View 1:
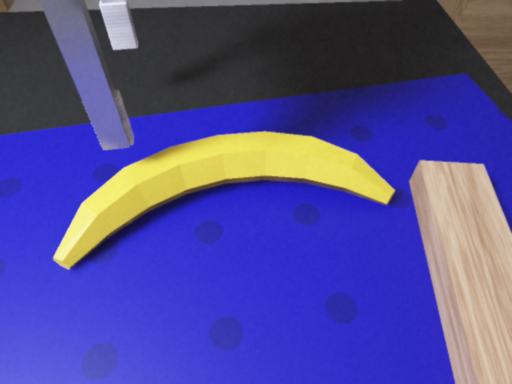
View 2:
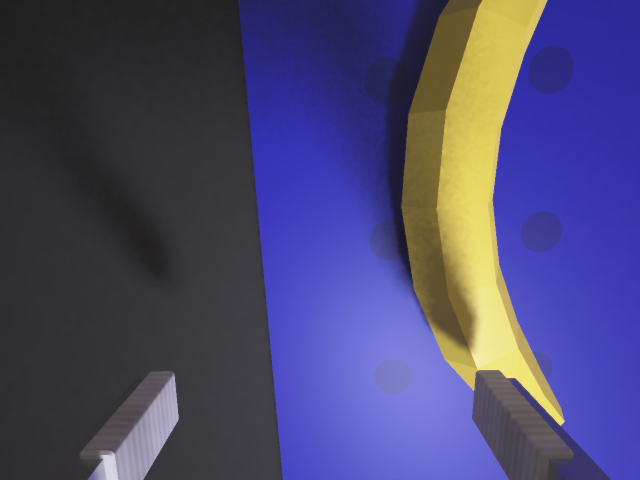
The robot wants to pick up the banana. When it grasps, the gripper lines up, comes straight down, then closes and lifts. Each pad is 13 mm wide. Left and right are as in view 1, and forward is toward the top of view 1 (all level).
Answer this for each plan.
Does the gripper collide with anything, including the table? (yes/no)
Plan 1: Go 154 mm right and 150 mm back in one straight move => no
